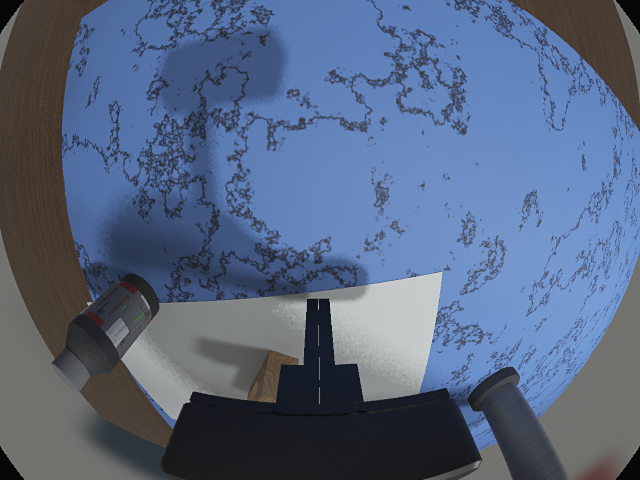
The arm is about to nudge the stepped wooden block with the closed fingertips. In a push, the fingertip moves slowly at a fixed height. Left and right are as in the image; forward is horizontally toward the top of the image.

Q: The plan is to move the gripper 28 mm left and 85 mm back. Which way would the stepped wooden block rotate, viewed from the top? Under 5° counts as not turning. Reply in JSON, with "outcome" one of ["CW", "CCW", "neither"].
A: {"outcome": "CW"}

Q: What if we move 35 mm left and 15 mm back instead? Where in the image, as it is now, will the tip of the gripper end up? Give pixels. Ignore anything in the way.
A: [272, 321]

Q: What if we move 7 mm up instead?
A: [318, 311]

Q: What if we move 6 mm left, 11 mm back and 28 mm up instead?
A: [308, 343]

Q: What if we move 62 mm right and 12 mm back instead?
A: [398, 315]
